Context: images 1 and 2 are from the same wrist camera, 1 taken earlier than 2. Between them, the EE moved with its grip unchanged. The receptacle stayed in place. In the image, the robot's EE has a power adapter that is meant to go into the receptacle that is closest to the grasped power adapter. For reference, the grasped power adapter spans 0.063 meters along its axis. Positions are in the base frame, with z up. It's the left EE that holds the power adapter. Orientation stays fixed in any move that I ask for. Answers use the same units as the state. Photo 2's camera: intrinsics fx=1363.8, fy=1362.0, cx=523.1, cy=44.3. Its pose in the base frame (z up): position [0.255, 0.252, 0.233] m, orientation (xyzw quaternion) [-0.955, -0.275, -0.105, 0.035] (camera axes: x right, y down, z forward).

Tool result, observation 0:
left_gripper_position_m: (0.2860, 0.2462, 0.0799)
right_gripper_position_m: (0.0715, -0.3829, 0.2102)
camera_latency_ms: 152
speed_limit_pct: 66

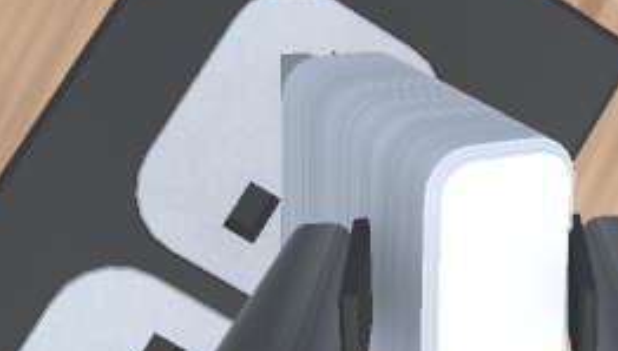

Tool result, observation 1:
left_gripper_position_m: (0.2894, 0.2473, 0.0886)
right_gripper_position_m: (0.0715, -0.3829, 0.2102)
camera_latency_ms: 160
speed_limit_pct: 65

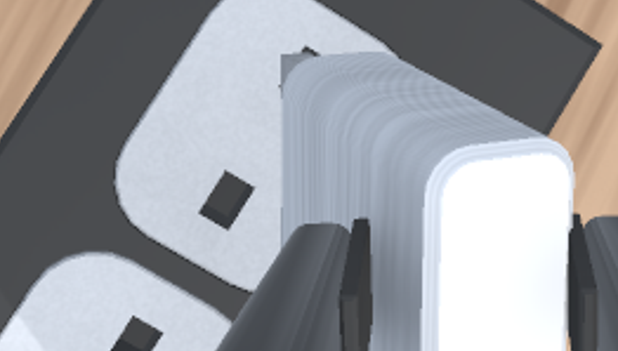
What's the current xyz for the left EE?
(0.2894, 0.2473, 0.0886)
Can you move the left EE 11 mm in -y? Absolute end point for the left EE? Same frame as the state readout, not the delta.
(0.2894, 0.2363, 0.0886)
